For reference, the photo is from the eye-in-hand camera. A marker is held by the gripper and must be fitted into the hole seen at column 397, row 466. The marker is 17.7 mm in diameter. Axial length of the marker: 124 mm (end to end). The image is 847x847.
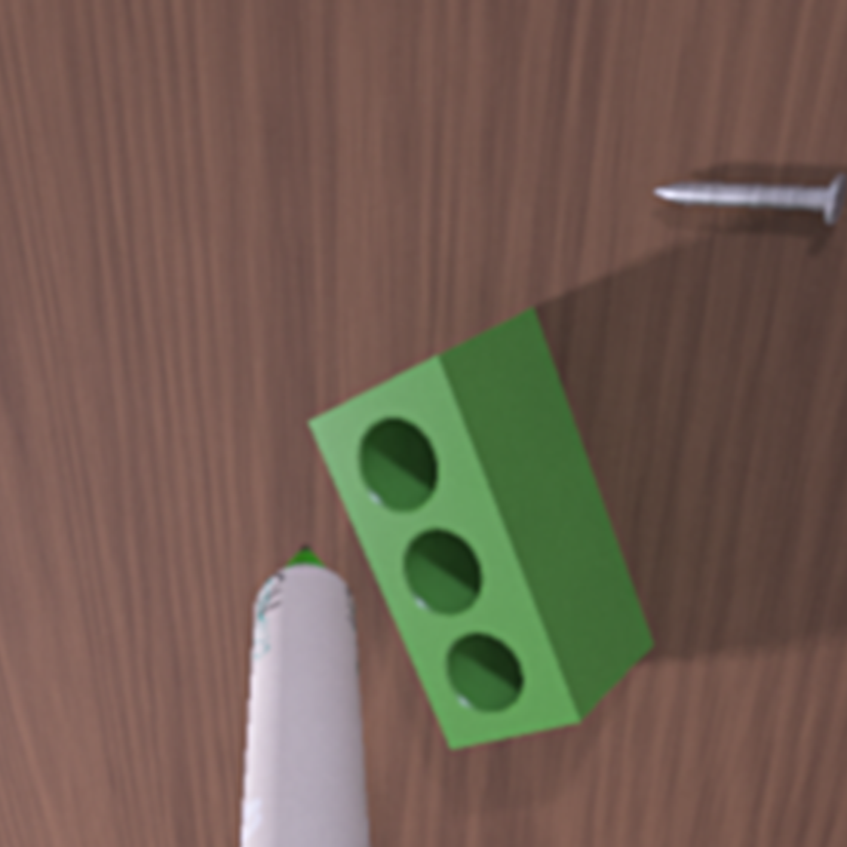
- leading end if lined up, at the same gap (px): (328, 507)
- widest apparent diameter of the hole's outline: 96 px
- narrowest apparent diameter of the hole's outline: 76 px
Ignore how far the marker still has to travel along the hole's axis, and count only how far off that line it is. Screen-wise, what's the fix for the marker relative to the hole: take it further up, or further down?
Take it further up on the screen.
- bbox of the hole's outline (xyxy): [359, 418, 437, 511]
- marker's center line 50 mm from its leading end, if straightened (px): (138, 653)
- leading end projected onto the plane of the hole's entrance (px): (373, 506)
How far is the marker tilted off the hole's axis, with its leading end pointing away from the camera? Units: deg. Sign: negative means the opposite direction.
28
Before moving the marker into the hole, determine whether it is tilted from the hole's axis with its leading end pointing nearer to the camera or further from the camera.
further
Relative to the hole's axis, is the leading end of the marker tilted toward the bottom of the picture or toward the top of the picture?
up
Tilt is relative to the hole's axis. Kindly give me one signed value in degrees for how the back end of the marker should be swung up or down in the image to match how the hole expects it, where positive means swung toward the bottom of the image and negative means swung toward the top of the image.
-22°
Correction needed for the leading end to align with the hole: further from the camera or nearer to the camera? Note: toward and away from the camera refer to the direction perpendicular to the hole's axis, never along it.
nearer
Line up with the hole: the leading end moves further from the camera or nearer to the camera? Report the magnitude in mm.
nearer, 10.0 mm
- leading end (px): (305, 548)
